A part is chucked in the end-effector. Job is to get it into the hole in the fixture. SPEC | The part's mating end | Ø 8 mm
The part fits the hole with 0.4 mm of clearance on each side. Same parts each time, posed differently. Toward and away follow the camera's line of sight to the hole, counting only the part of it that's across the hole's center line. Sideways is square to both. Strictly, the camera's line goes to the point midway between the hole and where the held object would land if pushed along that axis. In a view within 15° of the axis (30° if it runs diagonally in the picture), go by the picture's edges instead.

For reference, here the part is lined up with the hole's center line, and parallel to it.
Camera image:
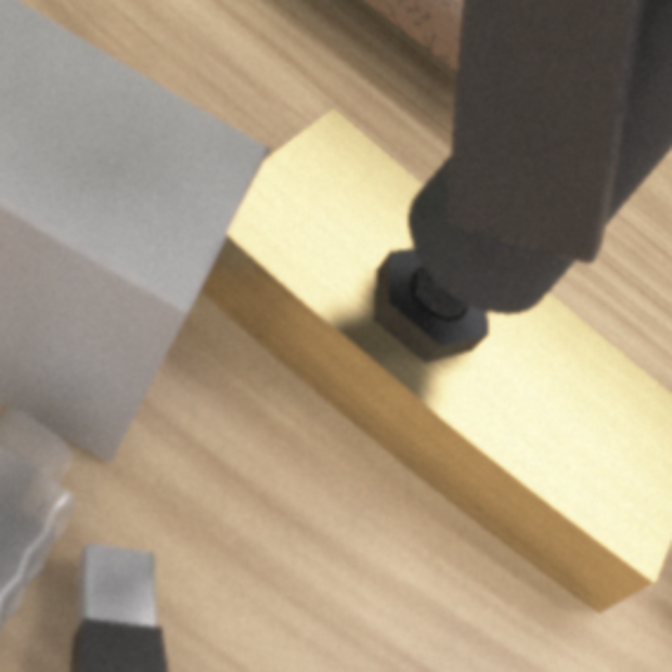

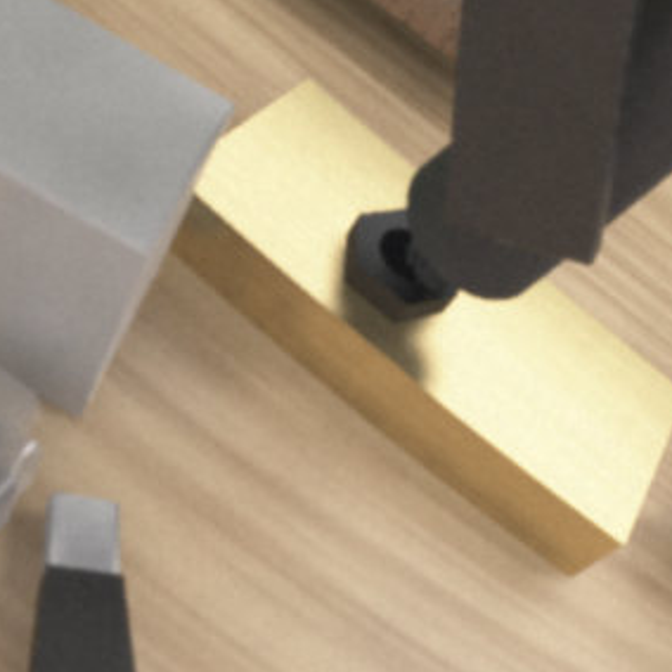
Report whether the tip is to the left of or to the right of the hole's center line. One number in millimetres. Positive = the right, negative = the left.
3.0
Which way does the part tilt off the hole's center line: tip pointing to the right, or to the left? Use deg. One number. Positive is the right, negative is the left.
-8

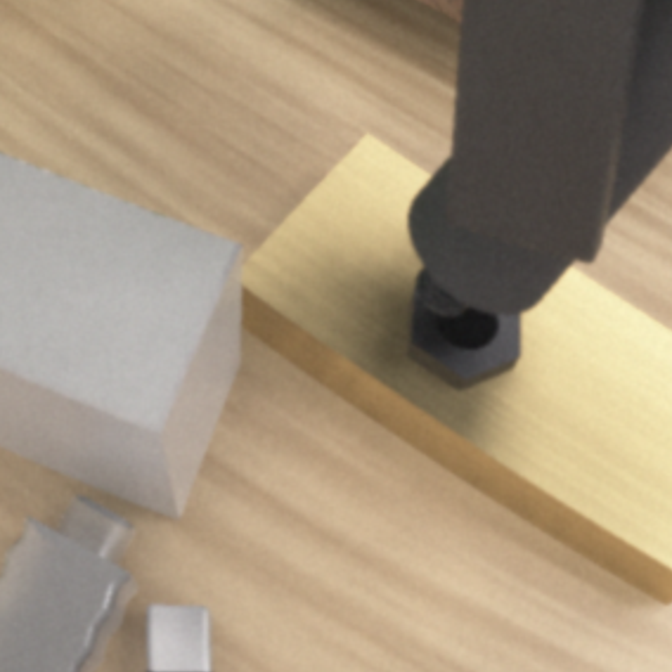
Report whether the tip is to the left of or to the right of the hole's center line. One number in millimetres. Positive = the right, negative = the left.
-4.7
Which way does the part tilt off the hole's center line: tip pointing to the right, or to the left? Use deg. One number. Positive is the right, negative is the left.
-14

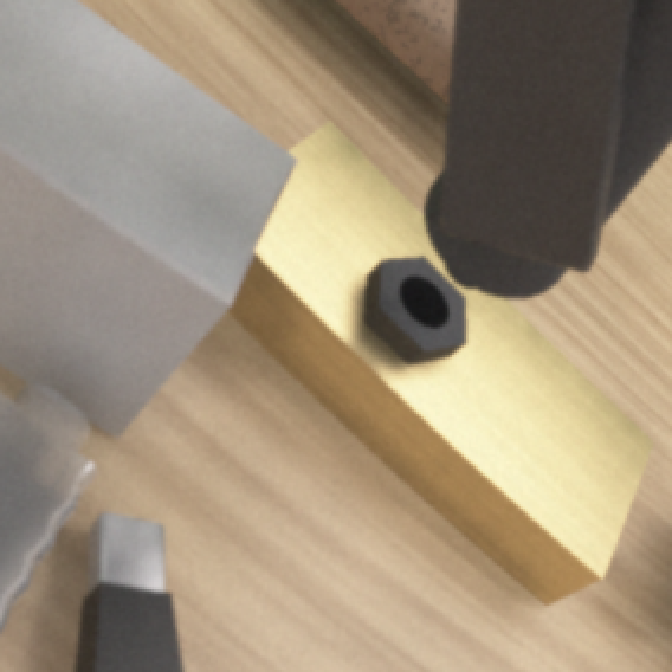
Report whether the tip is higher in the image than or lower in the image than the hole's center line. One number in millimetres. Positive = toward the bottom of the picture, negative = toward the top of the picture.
0.3

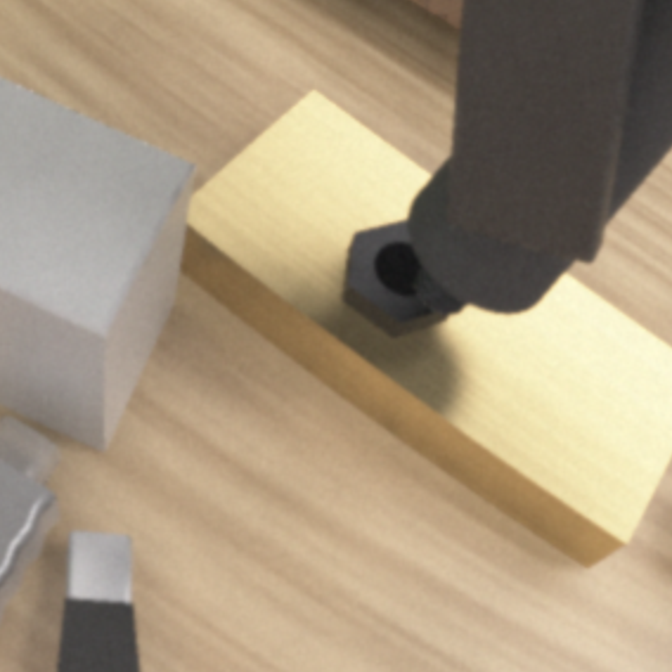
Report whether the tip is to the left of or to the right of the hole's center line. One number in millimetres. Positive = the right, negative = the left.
5.6
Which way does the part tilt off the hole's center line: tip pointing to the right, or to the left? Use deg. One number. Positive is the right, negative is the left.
-8

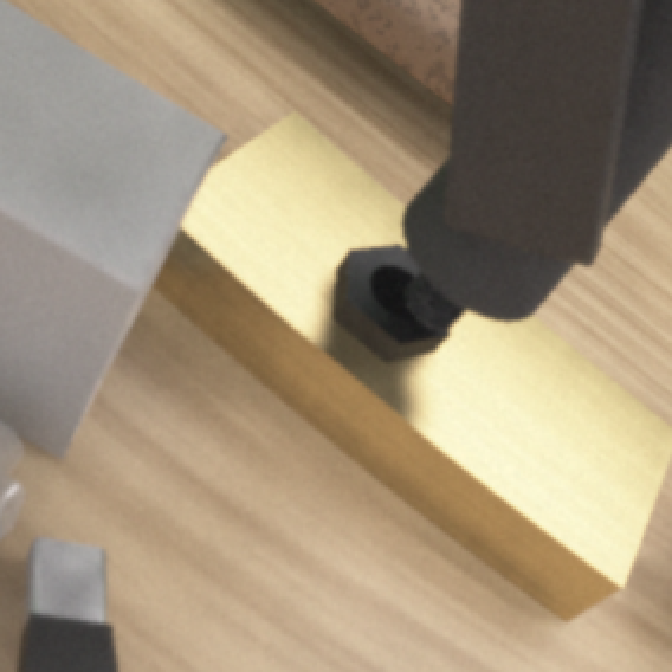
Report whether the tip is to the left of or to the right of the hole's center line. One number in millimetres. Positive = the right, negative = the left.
4.2

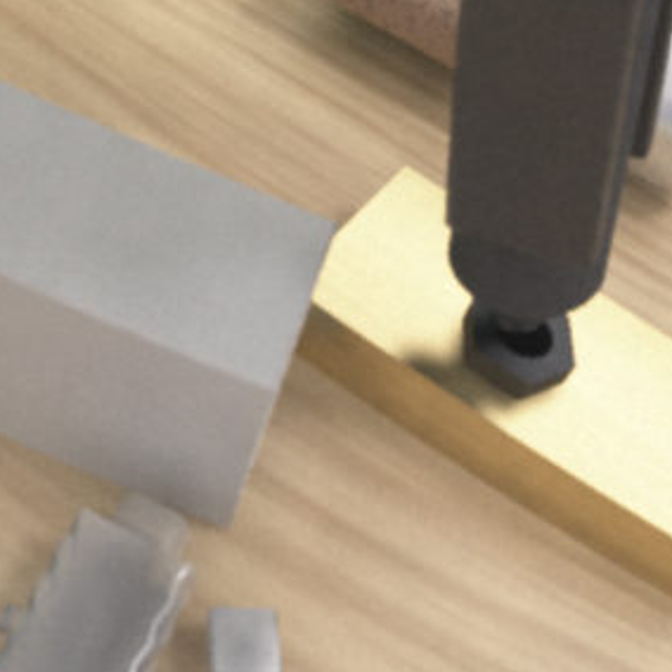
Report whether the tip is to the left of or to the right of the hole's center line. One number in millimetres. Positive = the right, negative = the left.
-2.5
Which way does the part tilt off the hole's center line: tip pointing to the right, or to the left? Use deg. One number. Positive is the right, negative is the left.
13

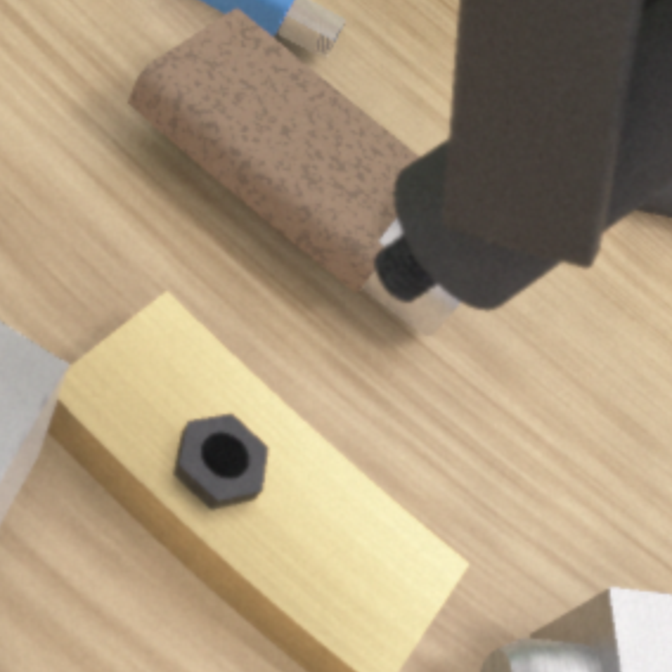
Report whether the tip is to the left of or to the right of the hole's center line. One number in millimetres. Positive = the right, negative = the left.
4.2
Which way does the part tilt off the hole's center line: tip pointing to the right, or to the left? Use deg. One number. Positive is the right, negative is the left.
-14
